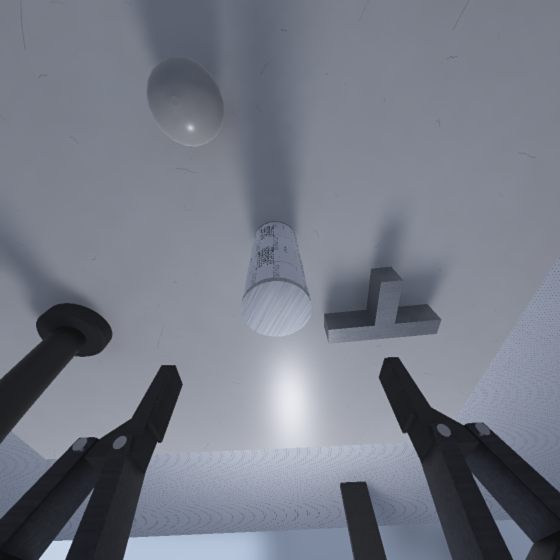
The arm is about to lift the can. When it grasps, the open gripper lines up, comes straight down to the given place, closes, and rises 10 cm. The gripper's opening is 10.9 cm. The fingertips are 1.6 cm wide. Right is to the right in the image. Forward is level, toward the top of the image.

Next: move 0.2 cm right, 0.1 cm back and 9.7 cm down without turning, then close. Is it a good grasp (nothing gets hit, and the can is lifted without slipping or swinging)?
Yes

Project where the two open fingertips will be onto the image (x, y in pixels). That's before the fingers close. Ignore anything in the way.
[218, 280] and [340, 276]

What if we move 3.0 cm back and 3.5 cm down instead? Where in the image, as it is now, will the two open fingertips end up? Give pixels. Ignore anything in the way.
[204, 360] and [353, 354]

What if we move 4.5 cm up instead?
[140, 477] and [426, 465]

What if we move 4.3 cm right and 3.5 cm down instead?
[262, 328] and [424, 322]

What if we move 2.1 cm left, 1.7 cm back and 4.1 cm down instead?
[174, 340] and [325, 335]

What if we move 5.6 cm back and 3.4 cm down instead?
[209, 383] and [348, 378]

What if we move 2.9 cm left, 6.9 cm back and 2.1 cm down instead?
[171, 409] and [313, 404]

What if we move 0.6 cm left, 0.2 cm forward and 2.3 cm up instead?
[148, 415] and [387, 406]

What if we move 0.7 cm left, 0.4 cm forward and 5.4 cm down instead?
[194, 307] and [344, 302]
